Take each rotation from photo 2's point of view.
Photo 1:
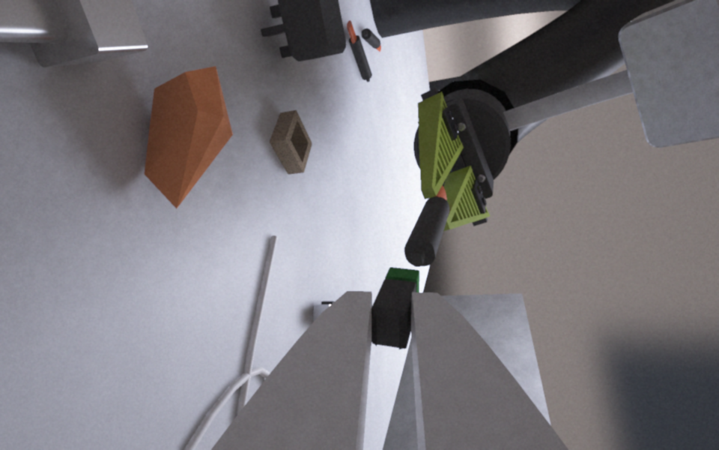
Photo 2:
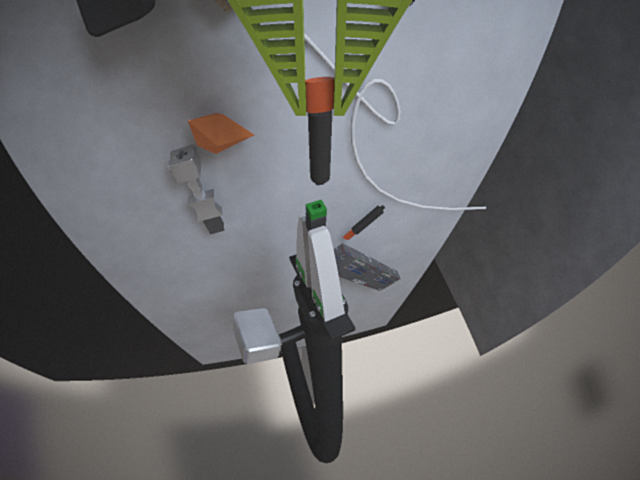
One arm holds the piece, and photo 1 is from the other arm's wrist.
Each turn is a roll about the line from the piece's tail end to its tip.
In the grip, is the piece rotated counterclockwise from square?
Yes
